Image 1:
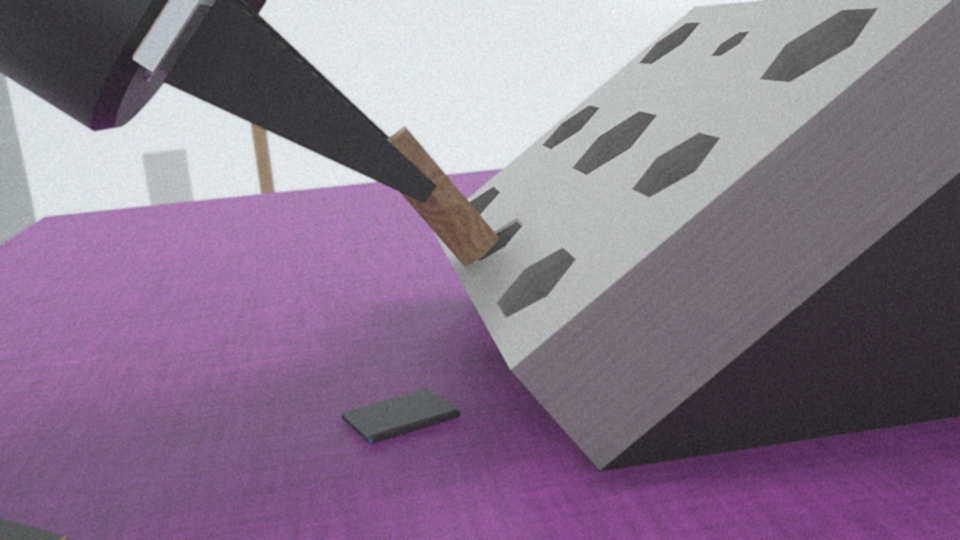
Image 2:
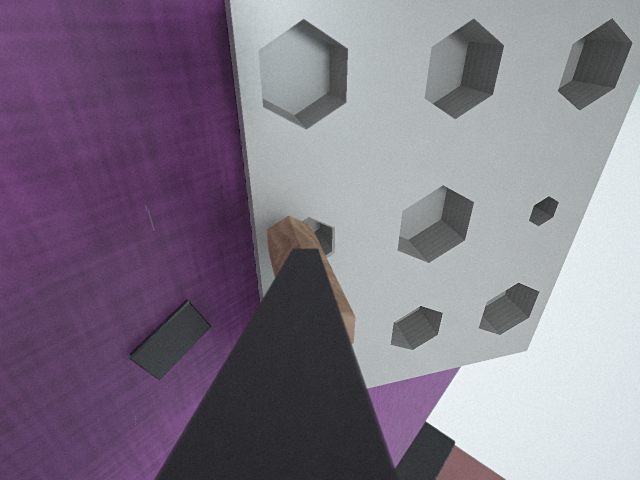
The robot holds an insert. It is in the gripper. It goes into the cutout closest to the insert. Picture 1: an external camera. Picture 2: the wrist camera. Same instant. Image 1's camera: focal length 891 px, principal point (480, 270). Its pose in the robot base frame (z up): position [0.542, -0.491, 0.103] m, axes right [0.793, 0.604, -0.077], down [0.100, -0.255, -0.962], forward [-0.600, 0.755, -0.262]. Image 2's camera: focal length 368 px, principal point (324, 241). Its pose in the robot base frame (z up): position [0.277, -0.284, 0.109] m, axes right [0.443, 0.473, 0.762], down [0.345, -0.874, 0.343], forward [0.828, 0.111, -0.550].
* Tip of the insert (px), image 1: (480, 249)
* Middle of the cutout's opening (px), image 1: (498, 239)
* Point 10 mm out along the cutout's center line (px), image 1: (478, 215)
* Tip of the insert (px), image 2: (289, 238)
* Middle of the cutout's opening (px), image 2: (309, 244)
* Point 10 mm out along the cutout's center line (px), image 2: (316, 260)
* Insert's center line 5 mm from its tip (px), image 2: (292, 246)
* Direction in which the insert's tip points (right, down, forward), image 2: [-0.26, -0.50, 0.83]
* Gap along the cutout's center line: 0.3 mm
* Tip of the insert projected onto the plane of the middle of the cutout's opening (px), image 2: (289, 237)
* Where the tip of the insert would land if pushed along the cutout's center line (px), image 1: (480, 250)
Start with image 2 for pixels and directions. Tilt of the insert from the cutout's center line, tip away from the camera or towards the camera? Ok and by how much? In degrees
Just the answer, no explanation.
Away, 1°
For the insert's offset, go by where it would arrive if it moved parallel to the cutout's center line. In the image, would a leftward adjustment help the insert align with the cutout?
No
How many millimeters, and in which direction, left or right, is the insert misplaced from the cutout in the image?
5.3 mm, left
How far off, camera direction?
5.2 mm too close to the camera.
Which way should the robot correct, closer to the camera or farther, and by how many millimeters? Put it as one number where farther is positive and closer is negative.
+5.2 mm
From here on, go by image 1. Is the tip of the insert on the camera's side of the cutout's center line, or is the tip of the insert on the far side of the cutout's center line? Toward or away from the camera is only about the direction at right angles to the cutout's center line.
Far side
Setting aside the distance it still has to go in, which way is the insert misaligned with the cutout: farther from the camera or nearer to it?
Farther
